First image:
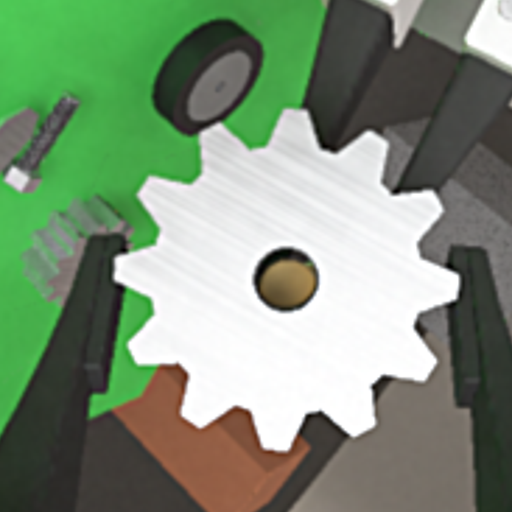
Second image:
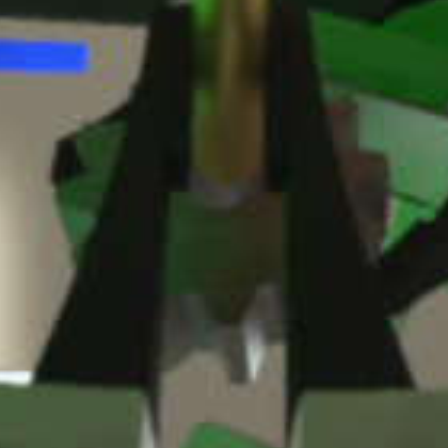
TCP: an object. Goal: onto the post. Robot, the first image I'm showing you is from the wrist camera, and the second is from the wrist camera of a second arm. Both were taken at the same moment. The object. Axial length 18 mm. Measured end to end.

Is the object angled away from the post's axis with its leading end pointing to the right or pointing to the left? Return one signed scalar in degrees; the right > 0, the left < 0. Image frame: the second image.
-5.5
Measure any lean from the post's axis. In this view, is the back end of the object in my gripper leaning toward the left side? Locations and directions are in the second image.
No
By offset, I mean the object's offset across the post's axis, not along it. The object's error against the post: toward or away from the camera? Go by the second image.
Toward
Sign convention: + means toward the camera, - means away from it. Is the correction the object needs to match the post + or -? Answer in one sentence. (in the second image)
The correction is -.
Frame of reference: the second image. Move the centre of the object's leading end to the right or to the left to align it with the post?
Right
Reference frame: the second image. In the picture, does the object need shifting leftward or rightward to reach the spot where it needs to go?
It needs shifting rightward.
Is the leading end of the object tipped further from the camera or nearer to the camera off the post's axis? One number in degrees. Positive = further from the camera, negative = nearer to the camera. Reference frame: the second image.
1.7
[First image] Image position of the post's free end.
[288, 288]
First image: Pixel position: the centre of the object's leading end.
[286, 277]
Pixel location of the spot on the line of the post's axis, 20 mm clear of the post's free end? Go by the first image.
[274, 290]
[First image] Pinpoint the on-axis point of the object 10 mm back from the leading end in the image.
[286, 278]
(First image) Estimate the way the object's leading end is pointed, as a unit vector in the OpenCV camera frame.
[0.04, 0.20, 0.98]
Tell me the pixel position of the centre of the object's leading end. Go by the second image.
[220, 180]
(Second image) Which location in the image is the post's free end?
[227, 161]
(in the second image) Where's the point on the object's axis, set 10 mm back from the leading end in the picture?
[226, 219]
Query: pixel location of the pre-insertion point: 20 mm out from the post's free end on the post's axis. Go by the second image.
[226, 234]
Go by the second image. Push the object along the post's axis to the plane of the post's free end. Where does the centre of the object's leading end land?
[220, 170]
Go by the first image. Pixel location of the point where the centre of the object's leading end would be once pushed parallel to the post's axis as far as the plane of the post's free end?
[287, 277]
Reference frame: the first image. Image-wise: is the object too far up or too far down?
Too far up
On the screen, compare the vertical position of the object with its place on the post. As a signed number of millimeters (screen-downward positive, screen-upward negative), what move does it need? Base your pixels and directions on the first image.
+2 mm
